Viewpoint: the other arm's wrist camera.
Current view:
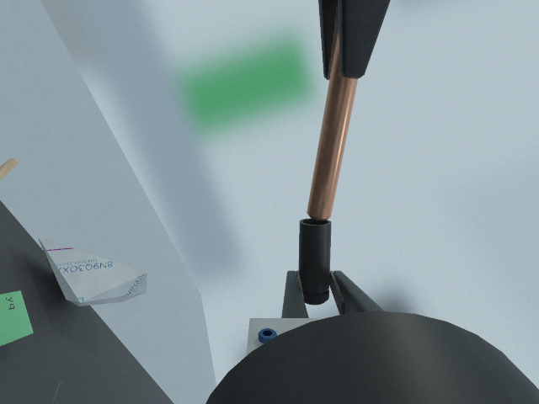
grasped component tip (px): (318, 217)
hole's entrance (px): (315, 221)
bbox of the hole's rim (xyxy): [302, 218, 328, 224]
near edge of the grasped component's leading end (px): (318, 220)
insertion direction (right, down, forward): [0.00, 0.98, 0.18]
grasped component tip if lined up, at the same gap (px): (315, 215)
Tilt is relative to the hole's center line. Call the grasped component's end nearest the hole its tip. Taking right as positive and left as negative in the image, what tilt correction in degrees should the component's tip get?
8°
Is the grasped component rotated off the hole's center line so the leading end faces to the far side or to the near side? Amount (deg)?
far side, 7 degrees
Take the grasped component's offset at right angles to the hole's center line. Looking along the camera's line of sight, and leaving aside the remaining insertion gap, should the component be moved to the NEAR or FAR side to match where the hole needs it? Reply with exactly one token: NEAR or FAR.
FAR
